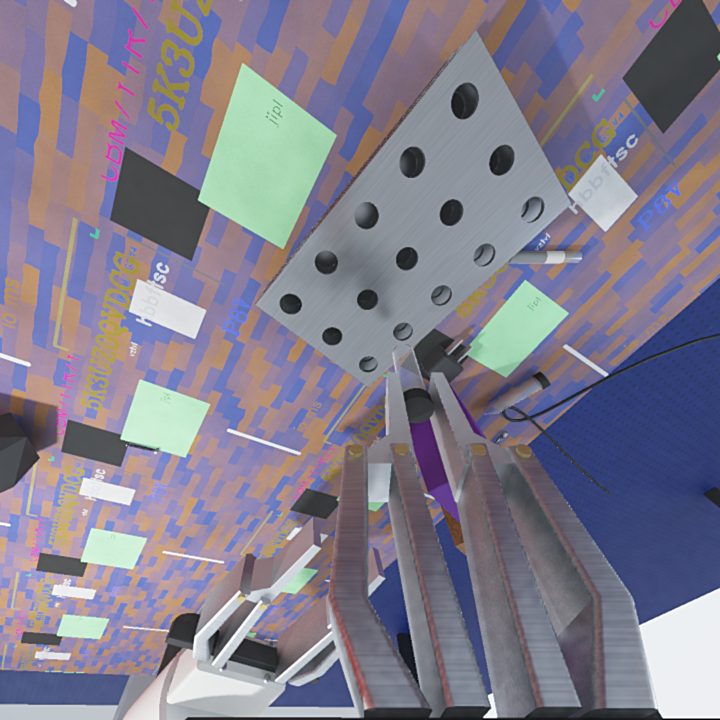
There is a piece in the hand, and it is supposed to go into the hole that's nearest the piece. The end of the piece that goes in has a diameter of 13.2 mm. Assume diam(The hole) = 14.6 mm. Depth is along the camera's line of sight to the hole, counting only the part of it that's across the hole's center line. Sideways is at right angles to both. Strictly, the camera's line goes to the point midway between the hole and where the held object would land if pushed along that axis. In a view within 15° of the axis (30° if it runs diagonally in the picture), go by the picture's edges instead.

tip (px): [400, 344]
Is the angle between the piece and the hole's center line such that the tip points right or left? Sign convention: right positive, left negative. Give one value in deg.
+5
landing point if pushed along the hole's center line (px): [393, 329]
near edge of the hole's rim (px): [399, 323]
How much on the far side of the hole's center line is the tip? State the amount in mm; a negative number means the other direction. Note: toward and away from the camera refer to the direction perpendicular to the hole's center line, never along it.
-5.1
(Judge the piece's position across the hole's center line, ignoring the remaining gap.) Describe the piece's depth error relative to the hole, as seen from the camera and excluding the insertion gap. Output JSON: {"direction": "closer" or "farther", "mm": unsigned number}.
{"direction": "closer", "mm": 5.1}
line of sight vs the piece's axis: 29°
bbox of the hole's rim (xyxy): [393, 322, 412, 340]
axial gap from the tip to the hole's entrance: 22.5 mm
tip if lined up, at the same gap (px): [410, 346]
